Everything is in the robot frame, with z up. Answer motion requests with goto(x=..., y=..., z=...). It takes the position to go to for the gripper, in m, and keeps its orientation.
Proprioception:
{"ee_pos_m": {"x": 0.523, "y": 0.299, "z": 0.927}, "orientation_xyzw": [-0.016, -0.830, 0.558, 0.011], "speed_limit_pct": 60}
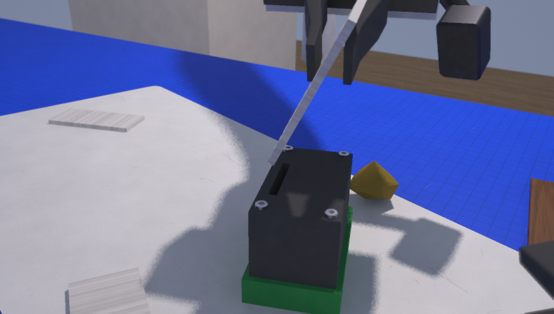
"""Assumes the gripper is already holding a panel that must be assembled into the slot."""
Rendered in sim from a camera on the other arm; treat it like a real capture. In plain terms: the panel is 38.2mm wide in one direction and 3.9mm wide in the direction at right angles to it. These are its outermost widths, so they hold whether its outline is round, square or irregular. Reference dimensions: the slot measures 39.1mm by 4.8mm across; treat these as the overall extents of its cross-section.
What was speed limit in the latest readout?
60%
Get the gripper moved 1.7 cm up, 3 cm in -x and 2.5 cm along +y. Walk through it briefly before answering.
Now at {"x": 0.523, "y": 0.299, "z": 0.927}
Move by {"x": -0.030, "y": 0.025, "z": 0.017}
x: 0.523 - 0.030 = 0.493
y: 0.299 + 0.025 = 0.324
z: 0.927 + 0.017 = 0.944
=> goto(x=0.493, y=0.324, z=0.944)
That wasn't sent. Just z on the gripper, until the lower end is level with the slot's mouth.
goto(x=0.523, y=0.299, z=0.909)
